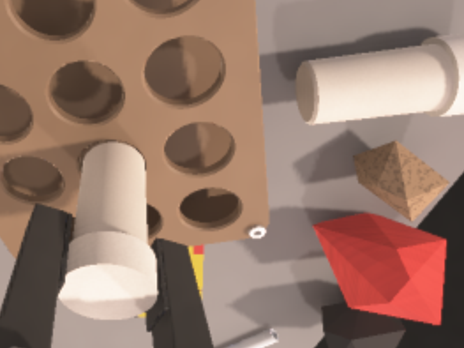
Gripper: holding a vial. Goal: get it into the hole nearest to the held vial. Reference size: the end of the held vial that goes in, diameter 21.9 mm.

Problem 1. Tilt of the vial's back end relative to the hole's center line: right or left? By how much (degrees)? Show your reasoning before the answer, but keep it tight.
Leading end at (113, 164)
50 mm back along its center line: (107, 291)
If it were straight, that would be at (107, 291)
The difference has a component of 0.5 px left
At about 3.79 px/mm, that's 0.5 / 3.79 = 0.1 mm
Its back end leans asin(0.1 / 50) = 0° that way
=> 0 deg
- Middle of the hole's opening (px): (111, 167)
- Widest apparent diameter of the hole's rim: 65 px
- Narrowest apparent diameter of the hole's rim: 48 px
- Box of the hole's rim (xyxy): [79, 141, 144, 190]
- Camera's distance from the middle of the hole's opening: 15.4 cm
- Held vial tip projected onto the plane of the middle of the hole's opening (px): (114, 161)
